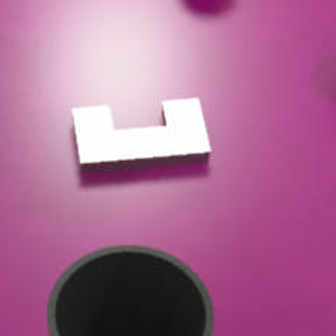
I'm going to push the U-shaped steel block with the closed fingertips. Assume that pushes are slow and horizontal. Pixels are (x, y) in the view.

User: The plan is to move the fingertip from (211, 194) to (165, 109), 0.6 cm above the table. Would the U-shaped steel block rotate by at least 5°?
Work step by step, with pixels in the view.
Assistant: In the view, it goes mostly up.
The center of mass is at (141, 139).
The push's line passes right of the center of mass.
Pushing up, right of the center of mass, turns it counterclockwise.
Answer: Yes.
